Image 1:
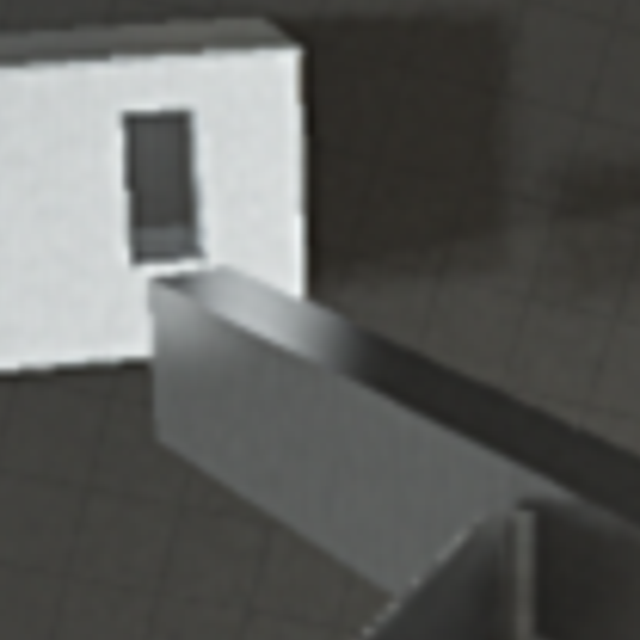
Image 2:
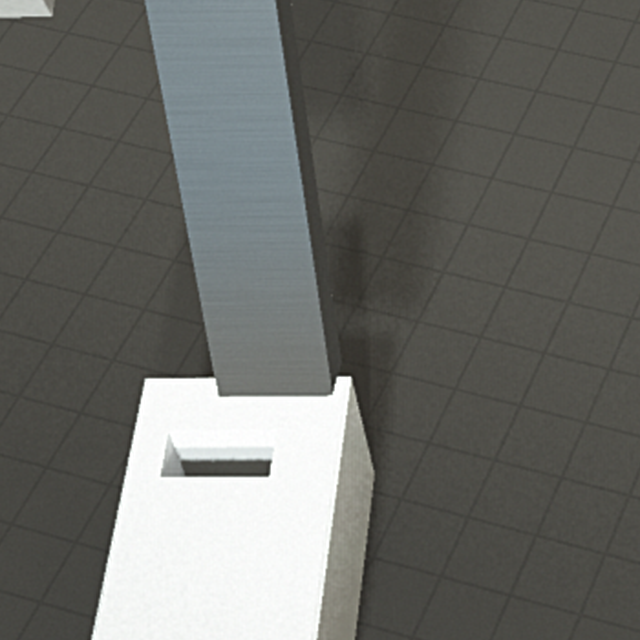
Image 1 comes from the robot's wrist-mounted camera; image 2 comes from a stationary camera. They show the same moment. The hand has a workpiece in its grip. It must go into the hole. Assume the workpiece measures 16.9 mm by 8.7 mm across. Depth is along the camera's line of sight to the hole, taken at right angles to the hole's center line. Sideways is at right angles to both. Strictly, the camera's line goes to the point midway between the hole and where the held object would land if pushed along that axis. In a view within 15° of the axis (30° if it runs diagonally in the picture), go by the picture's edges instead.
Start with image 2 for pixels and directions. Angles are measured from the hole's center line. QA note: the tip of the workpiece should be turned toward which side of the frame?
Right

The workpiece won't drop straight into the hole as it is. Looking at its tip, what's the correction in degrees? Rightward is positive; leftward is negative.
+6.0°

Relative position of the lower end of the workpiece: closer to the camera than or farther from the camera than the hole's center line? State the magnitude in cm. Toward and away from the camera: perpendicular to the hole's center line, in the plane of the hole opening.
Closer, 0.50 cm

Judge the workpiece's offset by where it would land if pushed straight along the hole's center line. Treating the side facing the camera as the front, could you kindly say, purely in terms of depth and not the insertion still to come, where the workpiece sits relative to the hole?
In front of it

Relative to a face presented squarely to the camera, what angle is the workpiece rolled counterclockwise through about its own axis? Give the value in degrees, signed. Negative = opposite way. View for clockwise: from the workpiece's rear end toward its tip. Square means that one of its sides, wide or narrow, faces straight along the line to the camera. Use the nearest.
-14.9

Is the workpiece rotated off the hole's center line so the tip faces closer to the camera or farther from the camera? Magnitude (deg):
Closer, 16.2°

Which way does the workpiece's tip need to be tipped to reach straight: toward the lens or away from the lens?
Away from the lens, by 16.2°.
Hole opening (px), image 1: (165, 187)
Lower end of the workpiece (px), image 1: (191, 351)
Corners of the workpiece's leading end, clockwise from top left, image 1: (147, 277), (226, 264), (233, 423), (156, 438)
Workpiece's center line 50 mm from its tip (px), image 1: (447, 494)
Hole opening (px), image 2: (218, 453)
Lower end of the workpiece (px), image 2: (280, 379)
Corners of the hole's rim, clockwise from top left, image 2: (168, 430), (277, 429), (269, 476), (159, 477)
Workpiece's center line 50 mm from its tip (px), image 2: (231, 76)
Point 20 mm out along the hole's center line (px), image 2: (192, 375)
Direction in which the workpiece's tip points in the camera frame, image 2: [0.02, 0.82, 0.57]
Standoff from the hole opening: 1.92 cm
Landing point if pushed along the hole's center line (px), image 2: (302, 454)
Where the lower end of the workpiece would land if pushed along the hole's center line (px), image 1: (168, 303)

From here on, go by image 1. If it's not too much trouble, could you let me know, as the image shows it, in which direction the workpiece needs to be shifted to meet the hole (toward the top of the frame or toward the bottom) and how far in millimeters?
Toward the top of the frame, 13.0 mm
